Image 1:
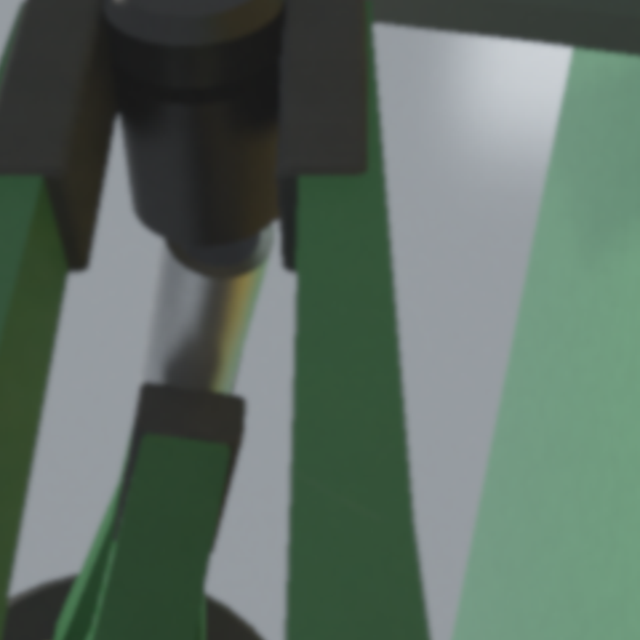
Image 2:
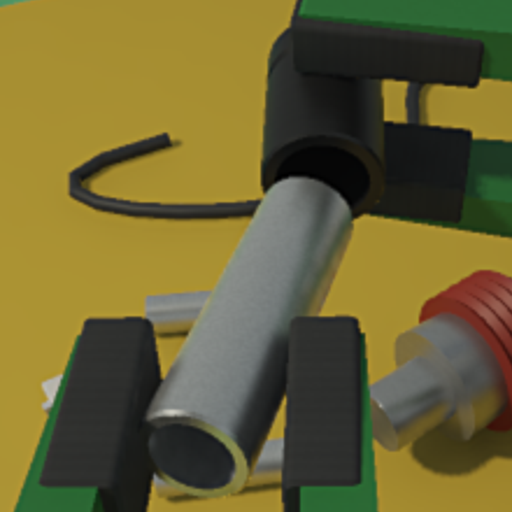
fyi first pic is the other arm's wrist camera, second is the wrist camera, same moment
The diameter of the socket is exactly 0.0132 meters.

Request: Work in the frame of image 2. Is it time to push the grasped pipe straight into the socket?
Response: No. Tilt the grasped pipe's rear end 14 degrees right and 11 degrees away from the camera, pivoting on its tip. Move the grasped pipe 2.0 mm right. Then guide it straight in.
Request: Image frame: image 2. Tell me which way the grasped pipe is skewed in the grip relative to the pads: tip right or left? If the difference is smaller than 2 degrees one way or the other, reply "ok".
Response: right
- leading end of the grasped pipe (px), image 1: (218,230)
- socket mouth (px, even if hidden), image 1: (211,195)
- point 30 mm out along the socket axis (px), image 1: (227,380)
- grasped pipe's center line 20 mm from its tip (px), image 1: (199,318)
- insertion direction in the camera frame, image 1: [-0.01, -0.79, -0.61]
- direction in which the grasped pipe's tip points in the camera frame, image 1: [0.19, -0.61, -0.77]
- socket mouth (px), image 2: (322,183)
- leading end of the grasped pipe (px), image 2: (306,220)
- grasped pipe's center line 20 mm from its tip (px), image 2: (263,310)
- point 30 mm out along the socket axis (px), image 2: (318,356)
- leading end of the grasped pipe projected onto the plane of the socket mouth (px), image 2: (307,184)
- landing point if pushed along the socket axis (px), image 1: (215,183)
